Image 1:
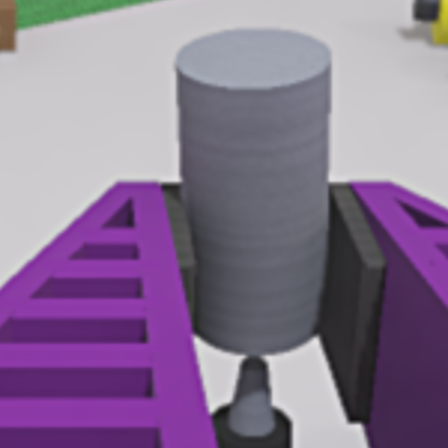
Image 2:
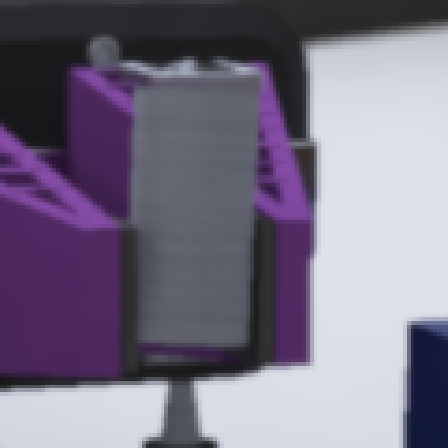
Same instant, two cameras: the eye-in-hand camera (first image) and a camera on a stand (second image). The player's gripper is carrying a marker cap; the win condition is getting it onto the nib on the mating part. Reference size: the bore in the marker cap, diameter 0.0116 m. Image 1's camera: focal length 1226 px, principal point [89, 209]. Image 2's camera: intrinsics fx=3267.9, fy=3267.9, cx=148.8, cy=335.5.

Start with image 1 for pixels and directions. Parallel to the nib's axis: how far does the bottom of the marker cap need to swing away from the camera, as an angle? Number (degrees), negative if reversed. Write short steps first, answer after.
If it were straight, the marker cap would be seen about 62° from end-on
It's seen about 55° from end-on
Its upper end leans 62 - 55 = 7° toward the camera, so its bottom points away from the camera
=> -7
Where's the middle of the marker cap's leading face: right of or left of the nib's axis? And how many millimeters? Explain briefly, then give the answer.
Bottom at [255, 316], nib at [254, 363]
Gap along the axis ≈ 4.9 mm
Pushed straight on, it lands at [252, 356]
Its miss has a component of 2.3 px left
Scale that way ≈ 9.21 px/mm
Offset = 2.3 / 9.21 = 0.2 mm
=> left, 0.2 mm
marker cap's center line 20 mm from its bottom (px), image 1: [253, 152]
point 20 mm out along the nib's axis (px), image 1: [265, 195]
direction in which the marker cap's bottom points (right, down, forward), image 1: [0.07, 0.87, 0.49]
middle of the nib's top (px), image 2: [181, 380]
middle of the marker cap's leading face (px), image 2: [186, 342]
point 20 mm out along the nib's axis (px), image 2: [182, 217]
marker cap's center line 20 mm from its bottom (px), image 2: [193, 177]
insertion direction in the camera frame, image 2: [-0.01, 0.99, 0.17]
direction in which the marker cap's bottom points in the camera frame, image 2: [-0.04, 1.00, 0.05]
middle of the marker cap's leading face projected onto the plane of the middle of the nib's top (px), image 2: [185, 382]
